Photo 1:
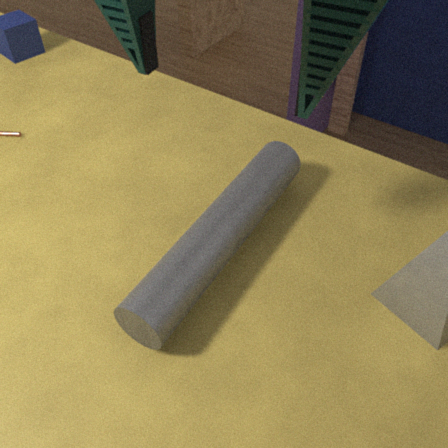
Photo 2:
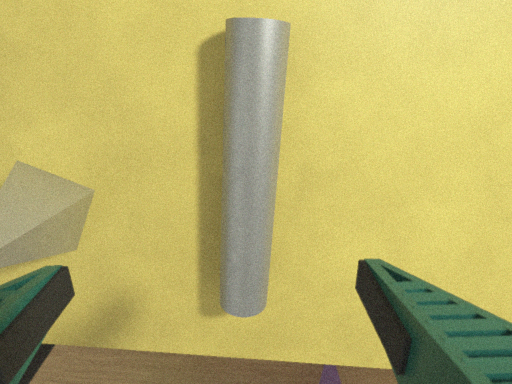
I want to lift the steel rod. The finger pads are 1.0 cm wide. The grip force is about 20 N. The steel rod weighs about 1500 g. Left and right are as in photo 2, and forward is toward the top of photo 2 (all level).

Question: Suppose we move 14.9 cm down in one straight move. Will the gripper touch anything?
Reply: Yes.

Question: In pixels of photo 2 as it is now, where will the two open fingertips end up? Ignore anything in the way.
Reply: [175, 151] and [291, 150]

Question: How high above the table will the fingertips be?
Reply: -0.7 cm

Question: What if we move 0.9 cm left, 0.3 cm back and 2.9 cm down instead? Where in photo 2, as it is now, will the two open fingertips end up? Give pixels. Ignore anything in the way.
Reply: [86, 241] and [307, 237]

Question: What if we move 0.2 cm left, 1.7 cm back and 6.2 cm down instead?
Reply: [138, 230] and [309, 227]

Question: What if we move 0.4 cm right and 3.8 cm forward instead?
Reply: [59, 151] and [390, 147]
